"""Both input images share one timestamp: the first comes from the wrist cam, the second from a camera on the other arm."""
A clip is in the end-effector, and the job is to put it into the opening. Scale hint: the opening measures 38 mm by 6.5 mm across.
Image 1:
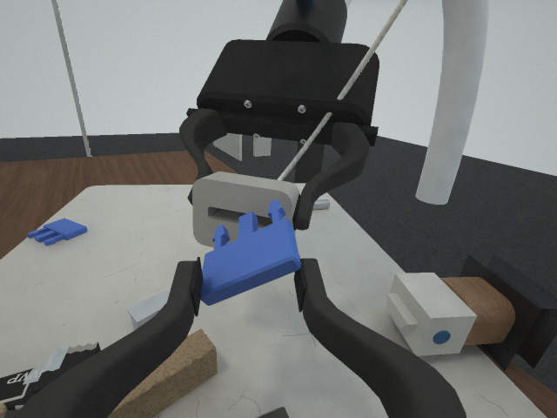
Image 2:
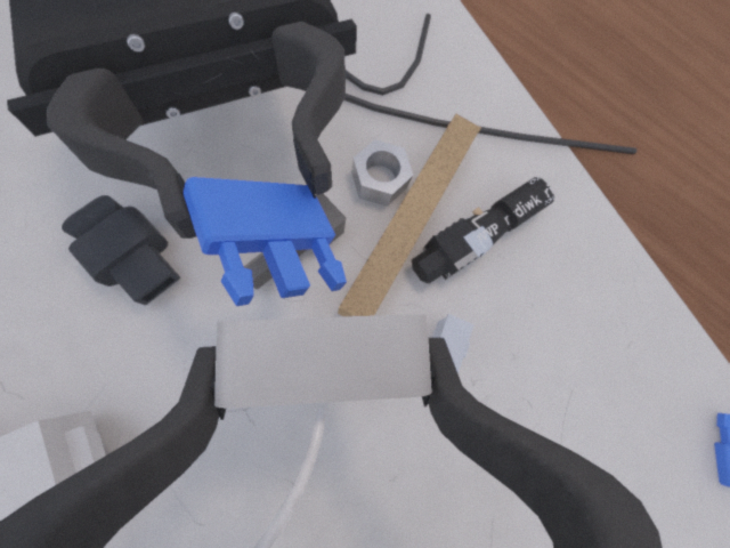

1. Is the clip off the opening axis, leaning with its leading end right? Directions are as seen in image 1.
no
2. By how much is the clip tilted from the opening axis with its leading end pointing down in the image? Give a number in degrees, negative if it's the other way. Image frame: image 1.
-18
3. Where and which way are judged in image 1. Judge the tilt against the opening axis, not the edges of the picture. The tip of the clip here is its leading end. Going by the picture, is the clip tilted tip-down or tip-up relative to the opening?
tip-up
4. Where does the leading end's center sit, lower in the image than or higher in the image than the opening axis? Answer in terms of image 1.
higher
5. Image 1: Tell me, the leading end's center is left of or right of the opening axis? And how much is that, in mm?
6.8 mm right
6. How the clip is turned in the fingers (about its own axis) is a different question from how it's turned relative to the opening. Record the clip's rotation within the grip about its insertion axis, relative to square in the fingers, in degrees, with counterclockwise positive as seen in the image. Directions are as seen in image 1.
+30°
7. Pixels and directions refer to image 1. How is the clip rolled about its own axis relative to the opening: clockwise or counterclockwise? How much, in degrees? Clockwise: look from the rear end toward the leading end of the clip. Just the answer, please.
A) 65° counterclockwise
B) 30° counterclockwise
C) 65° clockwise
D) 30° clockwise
B
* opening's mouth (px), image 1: (241, 218)
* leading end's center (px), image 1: (248, 217)
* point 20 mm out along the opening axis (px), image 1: (223, 233)
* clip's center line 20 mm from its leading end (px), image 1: (248, 246)
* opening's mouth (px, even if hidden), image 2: (320, 320)
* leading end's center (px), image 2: (296, 293)
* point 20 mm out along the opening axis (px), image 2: (319, 252)
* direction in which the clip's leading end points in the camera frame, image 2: [0.42, 0.83, -0.37]
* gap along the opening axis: 7.5 mm
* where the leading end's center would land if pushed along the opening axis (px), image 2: (296, 320)
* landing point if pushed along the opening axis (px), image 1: (253, 212)
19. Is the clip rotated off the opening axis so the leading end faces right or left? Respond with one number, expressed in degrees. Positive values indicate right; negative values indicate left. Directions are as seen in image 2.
20
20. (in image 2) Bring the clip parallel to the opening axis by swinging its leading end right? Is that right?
no
